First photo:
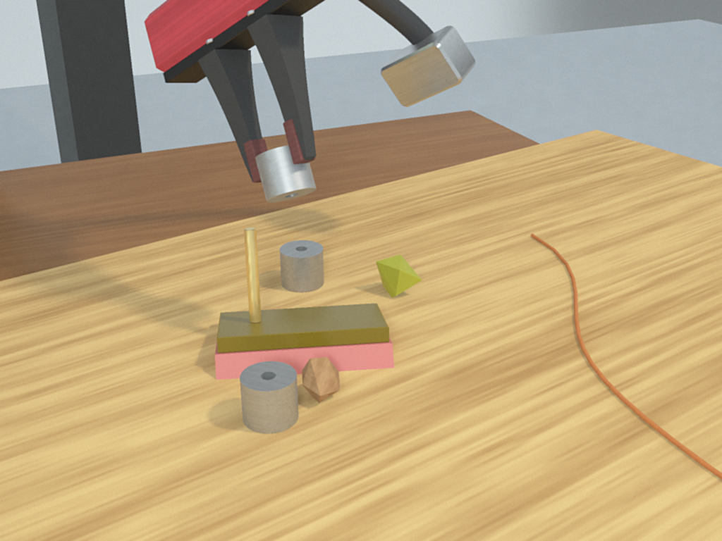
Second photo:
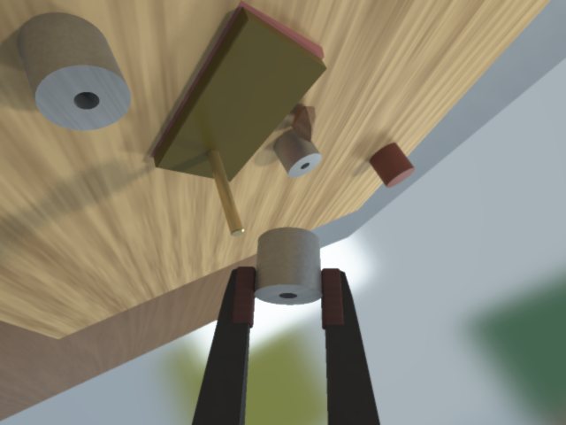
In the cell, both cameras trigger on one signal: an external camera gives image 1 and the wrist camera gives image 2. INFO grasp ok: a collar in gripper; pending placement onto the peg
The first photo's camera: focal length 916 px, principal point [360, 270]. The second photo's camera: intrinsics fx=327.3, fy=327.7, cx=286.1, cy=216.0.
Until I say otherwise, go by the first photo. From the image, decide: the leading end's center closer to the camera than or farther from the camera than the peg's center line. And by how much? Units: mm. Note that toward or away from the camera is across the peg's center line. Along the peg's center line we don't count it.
closer, 5.8 mm

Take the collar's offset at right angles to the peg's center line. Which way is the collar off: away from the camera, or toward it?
toward

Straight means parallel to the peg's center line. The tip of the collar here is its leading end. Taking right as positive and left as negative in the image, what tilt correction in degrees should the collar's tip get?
-11°

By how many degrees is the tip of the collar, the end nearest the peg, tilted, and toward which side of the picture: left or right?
11° to the right

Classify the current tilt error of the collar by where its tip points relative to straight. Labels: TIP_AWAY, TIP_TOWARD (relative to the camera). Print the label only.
TIP_TOWARD

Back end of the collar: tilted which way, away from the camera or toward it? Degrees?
Away from the camera, 17°
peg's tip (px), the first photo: [250, 228]
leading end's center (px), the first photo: [291, 195]
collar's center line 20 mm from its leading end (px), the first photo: [281, 155]
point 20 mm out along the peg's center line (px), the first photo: [247, 188]
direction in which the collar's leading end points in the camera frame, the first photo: [0.26, 0.97, -0.04]
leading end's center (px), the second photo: [288, 241]
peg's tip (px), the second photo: [237, 233]
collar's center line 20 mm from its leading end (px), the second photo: [288, 291]
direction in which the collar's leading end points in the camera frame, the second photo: [0.02, -0.86, 0.51]
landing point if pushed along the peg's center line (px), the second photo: [275, 208]
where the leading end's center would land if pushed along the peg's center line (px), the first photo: [293, 228]

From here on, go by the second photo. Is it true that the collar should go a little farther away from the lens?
Yes
